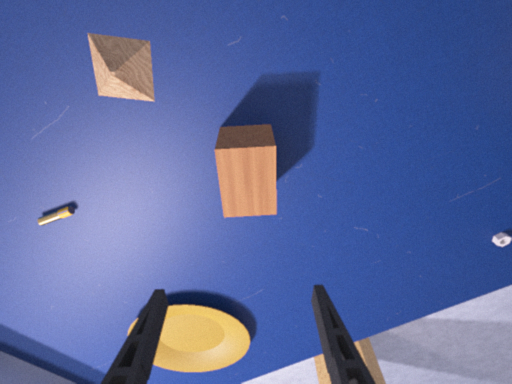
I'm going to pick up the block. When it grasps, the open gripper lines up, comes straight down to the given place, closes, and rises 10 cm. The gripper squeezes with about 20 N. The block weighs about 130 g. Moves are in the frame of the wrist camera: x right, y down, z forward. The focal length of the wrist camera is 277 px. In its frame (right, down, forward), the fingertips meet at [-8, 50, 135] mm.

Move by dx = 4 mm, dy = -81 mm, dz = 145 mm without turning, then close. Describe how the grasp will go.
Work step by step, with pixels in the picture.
Open fingertips: [216, 162] and [287, 161]
Their height above the table: 23 mm
Way in: clear.
The fingers overlap it by 33 mm from their tips.
Width at the pads: 52 mm
Once gripped, the pads press on it head-on.
Weight: about 130 g
Center of mass: [247, 170], 7 mm horizontally from the middle of where it's gripped
The pads can hold that.
Answer: It's held firmly, and lifts cleanly.

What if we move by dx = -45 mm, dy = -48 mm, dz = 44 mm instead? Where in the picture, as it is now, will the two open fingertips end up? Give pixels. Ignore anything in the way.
[119, 196] and [230, 194]
